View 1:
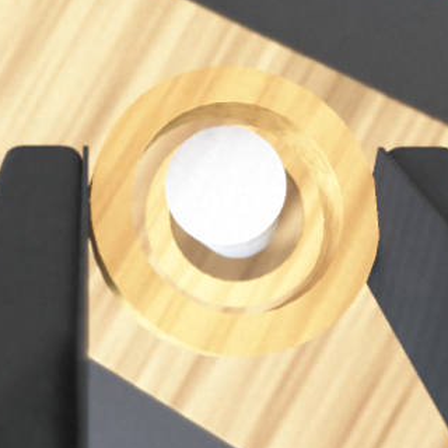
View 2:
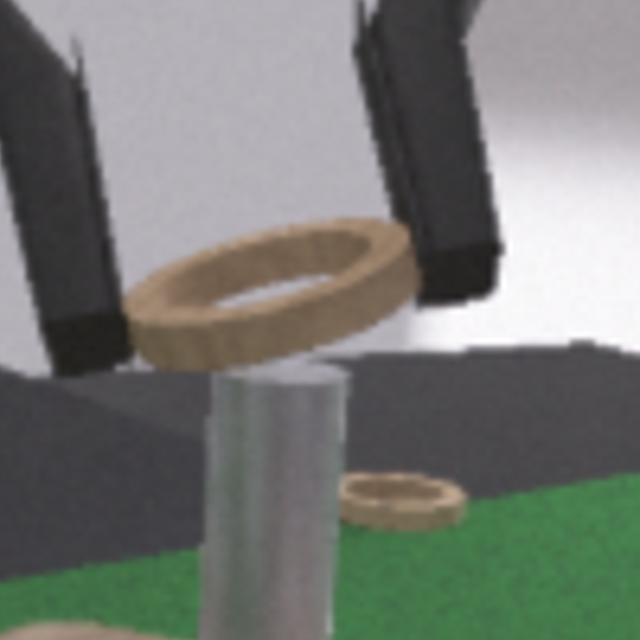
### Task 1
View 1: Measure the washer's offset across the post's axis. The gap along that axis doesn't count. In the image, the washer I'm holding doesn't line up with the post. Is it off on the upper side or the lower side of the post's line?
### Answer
lower
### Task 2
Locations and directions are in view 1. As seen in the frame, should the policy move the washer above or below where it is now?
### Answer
Above
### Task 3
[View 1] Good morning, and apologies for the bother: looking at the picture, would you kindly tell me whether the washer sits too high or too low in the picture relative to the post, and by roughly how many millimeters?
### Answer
Too low, by 4 mm
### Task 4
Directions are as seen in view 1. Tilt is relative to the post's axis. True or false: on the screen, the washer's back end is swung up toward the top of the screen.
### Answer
True
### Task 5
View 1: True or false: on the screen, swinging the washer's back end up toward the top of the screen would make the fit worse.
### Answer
True
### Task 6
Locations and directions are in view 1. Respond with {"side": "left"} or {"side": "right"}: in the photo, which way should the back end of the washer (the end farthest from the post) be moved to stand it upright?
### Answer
{"side": "left"}
